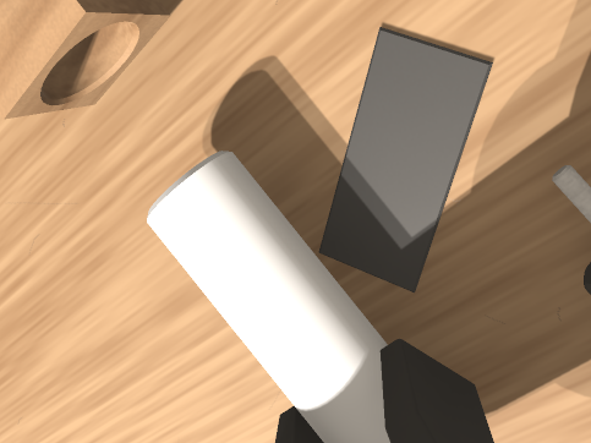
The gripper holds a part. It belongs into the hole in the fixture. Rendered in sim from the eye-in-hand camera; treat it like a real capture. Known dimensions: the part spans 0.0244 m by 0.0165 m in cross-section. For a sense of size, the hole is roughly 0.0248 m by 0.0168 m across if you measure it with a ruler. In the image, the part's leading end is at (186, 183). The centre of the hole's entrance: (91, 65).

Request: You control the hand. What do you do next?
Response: It's lined up and straight, so slide it straight in.
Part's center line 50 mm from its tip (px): (339, 372)
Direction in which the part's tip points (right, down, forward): [-0.63, -0.78, 0.01]
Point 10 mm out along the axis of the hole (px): (121, 102)
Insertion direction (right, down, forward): [-0.63, -0.78, 0.01]
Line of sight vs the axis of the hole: 65 deg
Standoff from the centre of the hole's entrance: 31.3 mm
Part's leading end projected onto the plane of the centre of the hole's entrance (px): (91, 64)
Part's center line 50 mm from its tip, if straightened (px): (338, 373)
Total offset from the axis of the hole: 0.1 mm
